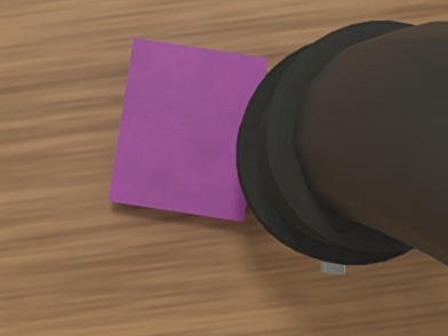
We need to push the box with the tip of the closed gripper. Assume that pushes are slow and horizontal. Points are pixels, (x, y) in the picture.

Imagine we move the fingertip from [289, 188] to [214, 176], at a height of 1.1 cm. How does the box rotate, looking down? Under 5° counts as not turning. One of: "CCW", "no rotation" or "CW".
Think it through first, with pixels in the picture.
In the picture, it goes mostly left.
The center of mass is at [188, 131].
The push's line passes below the center of mass.
Pushing left, below the center of mass, turns it clockwise.
Answer: CW
